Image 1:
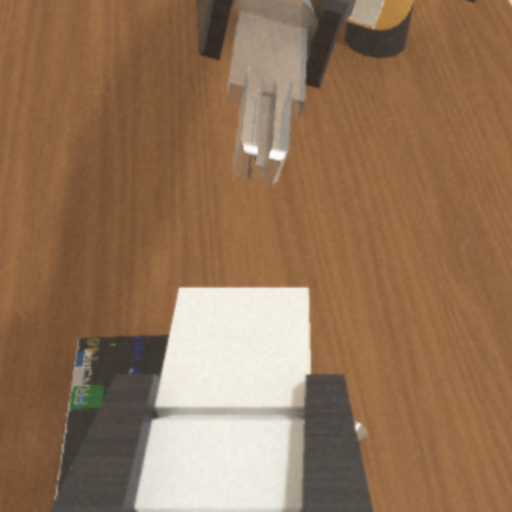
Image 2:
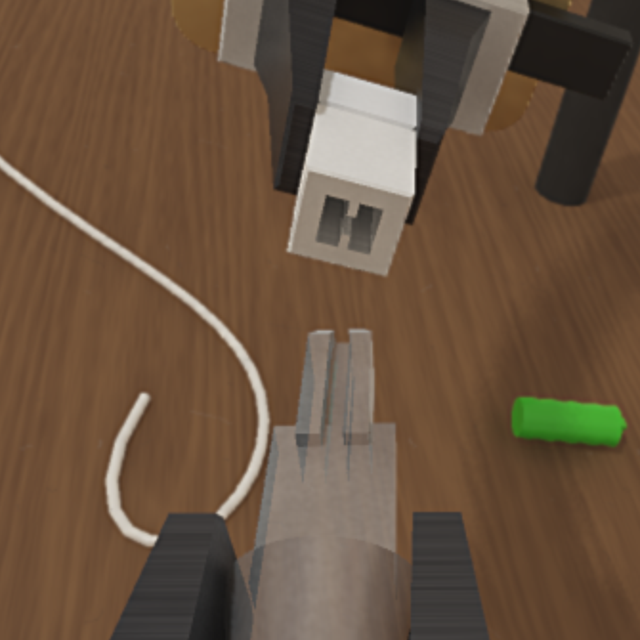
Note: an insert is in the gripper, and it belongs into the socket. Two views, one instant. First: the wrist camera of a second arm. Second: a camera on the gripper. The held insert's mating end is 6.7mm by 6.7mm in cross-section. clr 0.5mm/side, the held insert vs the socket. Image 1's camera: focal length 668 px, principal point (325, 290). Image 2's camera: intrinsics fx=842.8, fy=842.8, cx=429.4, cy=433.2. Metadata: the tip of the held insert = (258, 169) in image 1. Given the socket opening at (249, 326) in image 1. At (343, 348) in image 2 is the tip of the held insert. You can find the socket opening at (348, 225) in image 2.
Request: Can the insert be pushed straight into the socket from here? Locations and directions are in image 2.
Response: No. Tilt the insert's tail end 8 degrees further from the camera, pivoting on its tip. Twist it 18 degrees clockwise, as seen from its tail end. Shift the insert 0.9 mm to the left and 2.8 mm further from the camera. Then guide it straight in.
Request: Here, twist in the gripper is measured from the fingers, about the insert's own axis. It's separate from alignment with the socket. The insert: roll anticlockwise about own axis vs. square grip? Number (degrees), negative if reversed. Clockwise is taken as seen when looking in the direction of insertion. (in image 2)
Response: 0
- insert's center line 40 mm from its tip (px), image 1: (273, 5)
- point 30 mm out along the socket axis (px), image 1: (265, 170)
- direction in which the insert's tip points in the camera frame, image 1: [-0.01, 0.82, -0.57]
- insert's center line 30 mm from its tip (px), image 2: (326, 562)
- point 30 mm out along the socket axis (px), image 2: (330, 390)
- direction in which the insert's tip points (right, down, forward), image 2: [-0.03, -0.67, 0.74]
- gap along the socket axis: 26.2 mm
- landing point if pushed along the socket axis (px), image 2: (357, 208)
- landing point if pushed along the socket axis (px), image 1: (243, 310)
